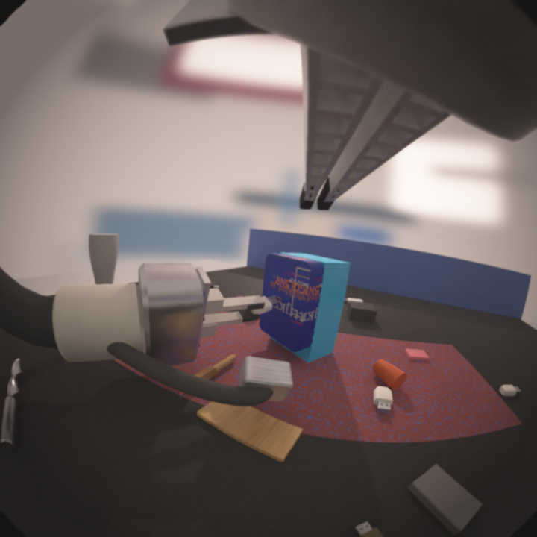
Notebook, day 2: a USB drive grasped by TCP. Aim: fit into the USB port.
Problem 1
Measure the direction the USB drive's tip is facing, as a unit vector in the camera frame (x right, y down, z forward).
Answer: [0.81, -0.19, 0.55]

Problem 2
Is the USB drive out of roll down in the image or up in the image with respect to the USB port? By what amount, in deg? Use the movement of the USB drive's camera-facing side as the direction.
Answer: Hard to tell from this view: probably between 13° down and 49° down. I'd look again from closer, or from another side.

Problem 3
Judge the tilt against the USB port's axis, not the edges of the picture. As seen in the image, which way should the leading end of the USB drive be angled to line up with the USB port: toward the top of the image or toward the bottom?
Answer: bottom

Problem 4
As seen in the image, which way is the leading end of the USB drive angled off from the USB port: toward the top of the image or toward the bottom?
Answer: top

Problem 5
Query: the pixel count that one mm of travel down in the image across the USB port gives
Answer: 0.9

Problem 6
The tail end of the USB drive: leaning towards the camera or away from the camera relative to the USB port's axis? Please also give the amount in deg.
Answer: Unclear from this view: somewhere between 15° towards and 14° away. I'd look again from closer, or from another side.

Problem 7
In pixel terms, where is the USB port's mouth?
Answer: [276, 299]

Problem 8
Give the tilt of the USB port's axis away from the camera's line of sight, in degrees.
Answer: 52

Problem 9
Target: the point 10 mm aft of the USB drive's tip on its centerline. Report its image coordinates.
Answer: [269, 302]

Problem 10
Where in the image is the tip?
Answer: [276, 300]

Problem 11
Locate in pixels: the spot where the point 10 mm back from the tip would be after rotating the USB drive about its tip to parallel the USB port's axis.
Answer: [269, 300]
